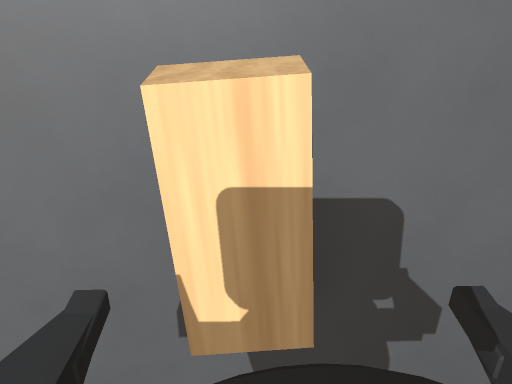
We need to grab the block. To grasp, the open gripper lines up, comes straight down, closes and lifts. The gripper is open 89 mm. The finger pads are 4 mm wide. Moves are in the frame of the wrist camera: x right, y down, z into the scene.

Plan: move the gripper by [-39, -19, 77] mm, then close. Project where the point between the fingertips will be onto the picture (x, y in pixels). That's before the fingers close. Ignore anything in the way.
[182, 211]

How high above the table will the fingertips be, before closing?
11 mm

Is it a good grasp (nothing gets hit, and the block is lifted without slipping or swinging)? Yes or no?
No
